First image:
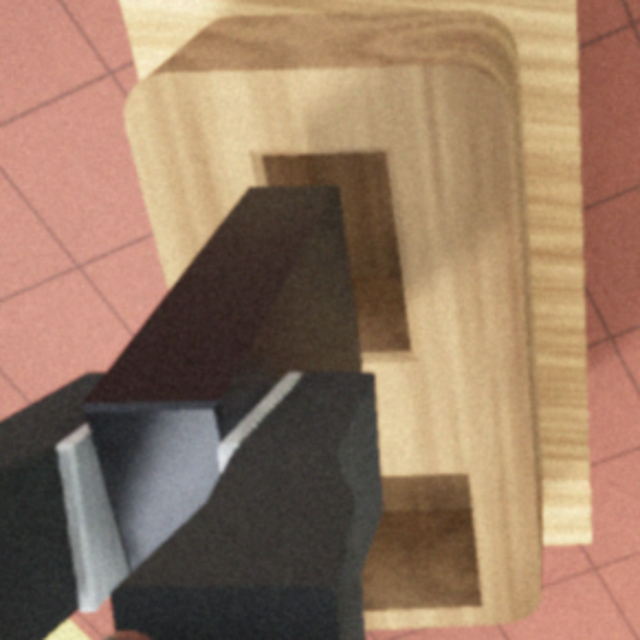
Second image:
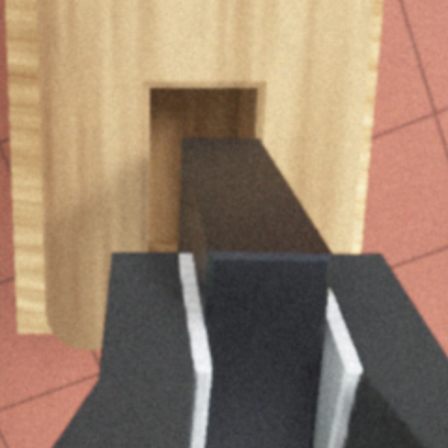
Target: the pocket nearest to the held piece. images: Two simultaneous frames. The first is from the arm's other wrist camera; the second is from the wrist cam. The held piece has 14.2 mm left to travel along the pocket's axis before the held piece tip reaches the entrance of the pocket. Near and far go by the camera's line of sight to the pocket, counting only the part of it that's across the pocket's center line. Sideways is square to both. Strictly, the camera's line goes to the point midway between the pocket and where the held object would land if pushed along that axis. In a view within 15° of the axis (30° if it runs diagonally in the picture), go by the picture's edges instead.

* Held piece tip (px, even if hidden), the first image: (309, 279)
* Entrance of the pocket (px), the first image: (339, 262)
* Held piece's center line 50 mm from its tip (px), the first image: (229, 436)
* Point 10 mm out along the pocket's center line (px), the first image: (329, 286)
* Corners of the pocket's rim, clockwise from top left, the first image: (258, 158), (385, 154), (411, 355), (298, 359)
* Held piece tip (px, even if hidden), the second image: (215, 224)
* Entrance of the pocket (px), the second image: (201, 190)
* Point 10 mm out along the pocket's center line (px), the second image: (204, 201)
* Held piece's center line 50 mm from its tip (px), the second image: (243, 323)
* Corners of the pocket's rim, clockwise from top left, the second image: (149, 88), (258, 88), (249, 285), (147, 284)
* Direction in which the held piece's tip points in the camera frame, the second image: [0.04, -0.34, 0.94]
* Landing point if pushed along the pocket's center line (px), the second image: (210, 208)
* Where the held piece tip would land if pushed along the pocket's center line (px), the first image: (325, 244)

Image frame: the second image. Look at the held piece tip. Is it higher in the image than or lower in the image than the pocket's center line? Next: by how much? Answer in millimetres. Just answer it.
Lower, 4 mm

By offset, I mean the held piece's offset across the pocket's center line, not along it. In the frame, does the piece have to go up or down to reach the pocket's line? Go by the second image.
It has to go up in the frame.

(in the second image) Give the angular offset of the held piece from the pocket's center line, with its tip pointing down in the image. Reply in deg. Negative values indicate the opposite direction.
-2

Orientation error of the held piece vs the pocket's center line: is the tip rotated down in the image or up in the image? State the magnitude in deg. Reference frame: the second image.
Up, 2°

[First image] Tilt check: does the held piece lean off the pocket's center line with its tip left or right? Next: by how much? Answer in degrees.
Right, 1°

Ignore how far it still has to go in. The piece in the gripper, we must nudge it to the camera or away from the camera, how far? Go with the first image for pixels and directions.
Away from the camera, 3 mm.

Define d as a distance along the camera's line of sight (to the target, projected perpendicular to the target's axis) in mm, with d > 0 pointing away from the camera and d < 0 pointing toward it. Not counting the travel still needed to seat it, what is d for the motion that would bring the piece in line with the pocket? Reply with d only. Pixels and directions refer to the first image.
3

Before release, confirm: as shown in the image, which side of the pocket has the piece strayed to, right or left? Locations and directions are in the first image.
Left

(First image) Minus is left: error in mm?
-4 mm
